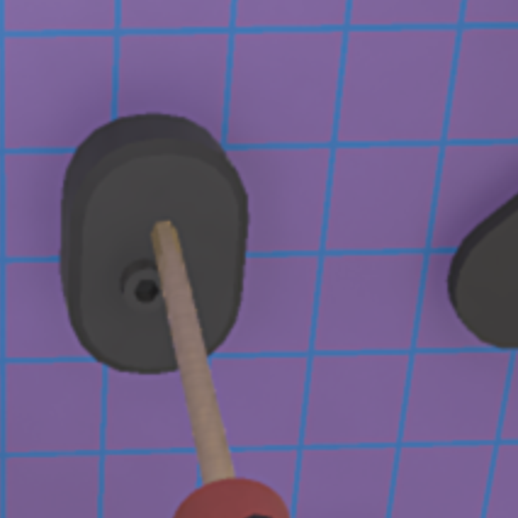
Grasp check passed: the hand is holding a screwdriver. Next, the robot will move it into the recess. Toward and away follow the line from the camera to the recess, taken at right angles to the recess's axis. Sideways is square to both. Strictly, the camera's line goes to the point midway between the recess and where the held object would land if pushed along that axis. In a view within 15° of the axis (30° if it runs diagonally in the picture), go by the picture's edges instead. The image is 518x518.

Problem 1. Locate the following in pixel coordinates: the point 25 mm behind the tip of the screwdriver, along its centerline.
[182, 315]

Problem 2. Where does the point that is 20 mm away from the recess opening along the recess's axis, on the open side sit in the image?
[166, 345]

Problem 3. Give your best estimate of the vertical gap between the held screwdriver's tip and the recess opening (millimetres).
3.5

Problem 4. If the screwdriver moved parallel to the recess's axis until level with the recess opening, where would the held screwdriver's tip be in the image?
[159, 223]

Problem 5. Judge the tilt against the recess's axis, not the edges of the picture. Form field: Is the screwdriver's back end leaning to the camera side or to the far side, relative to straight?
The back end leans 4° to the far side.

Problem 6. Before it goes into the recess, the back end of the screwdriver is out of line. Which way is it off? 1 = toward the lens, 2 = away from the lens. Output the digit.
2

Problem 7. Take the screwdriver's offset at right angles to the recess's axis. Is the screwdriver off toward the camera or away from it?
toward

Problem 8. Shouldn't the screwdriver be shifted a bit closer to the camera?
No

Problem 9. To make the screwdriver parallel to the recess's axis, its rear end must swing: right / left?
right

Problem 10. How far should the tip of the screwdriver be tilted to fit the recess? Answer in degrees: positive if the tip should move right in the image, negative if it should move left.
-4°
